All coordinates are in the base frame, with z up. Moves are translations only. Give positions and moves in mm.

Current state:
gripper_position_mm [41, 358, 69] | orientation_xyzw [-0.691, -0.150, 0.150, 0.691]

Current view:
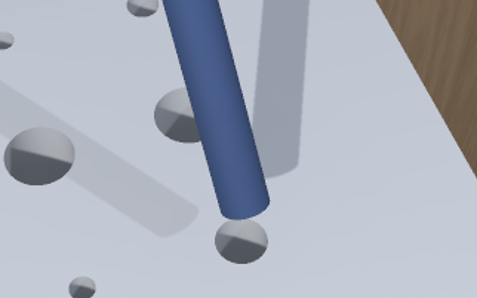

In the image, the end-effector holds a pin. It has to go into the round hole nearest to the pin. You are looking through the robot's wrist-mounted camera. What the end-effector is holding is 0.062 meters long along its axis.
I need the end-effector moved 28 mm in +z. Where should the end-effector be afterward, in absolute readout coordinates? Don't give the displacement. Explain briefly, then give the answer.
Now at [41, 358, 69]
Move by [0, 0, 28]
x: 41 + 0 = 41
y: 358 + 0 = 358
z: 69 + 28 = 97
Answer: [41, 358, 97]
